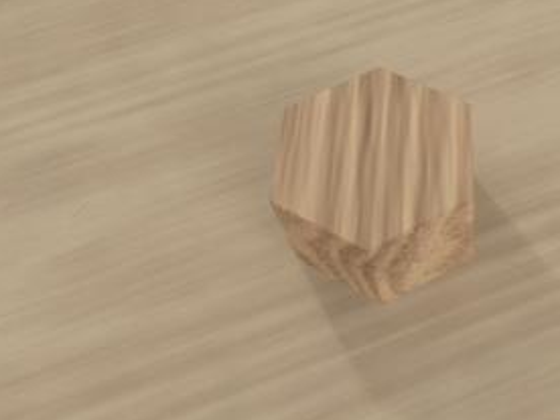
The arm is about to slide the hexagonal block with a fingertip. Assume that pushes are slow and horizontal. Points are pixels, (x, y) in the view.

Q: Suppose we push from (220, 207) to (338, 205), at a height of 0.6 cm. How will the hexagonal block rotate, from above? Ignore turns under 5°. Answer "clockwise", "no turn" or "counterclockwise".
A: no turn

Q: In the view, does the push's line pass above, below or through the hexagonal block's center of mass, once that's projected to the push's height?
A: Through it

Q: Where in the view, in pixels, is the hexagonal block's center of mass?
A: (381, 185)

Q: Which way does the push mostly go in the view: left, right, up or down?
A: right
